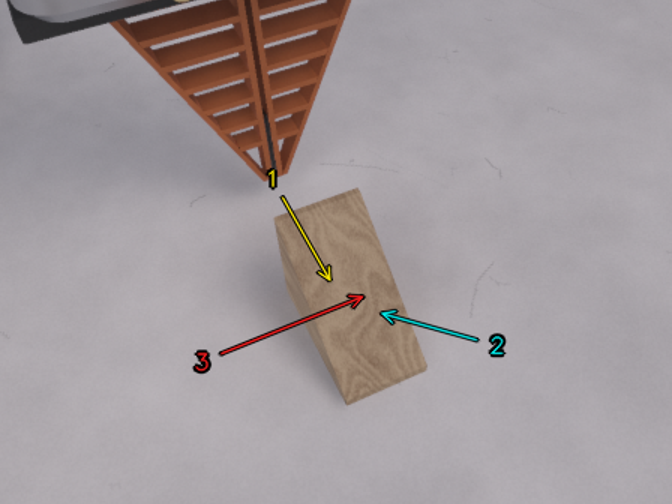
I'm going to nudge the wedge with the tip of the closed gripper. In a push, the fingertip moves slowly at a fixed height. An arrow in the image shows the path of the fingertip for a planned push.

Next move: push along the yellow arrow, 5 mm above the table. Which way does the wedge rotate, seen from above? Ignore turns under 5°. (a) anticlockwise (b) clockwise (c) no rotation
c
